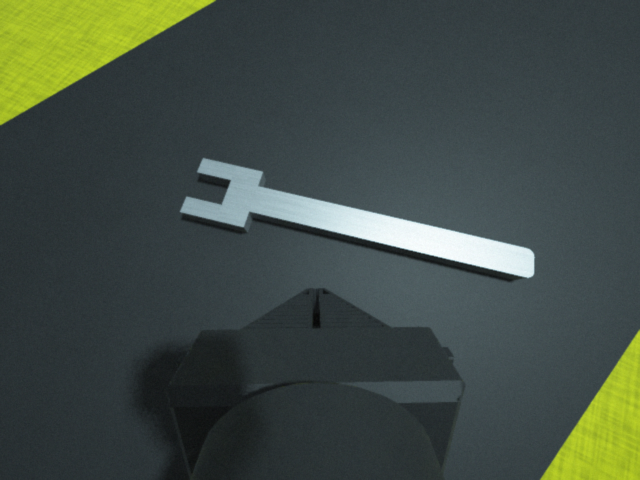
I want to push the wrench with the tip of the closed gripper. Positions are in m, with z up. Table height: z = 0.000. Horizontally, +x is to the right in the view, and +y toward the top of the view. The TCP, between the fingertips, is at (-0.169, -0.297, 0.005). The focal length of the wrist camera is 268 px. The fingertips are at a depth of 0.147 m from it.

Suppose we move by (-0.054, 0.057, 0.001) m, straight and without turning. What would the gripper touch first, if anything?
The wrench

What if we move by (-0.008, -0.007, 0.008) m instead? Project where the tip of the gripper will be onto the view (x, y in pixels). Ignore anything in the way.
(301, 306)
